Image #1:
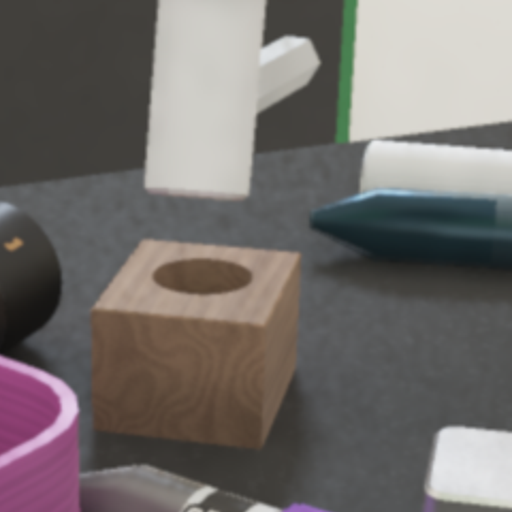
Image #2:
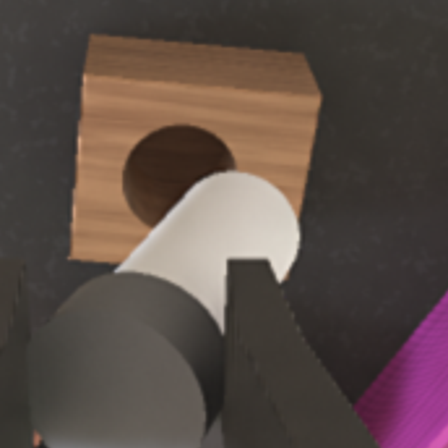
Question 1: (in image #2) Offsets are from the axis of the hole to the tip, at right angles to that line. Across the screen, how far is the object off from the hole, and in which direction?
9.2 mm to the right
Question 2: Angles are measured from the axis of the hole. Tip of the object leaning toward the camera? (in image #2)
No
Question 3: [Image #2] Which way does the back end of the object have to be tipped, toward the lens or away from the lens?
Away from the lens
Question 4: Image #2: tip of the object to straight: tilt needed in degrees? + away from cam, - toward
-4°
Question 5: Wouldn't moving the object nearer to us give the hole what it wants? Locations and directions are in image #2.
Yes
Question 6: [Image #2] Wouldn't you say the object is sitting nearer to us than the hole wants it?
No
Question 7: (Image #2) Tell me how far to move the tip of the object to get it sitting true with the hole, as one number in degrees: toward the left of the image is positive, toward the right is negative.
20°
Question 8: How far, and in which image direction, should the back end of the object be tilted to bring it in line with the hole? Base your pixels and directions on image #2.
20° to the right
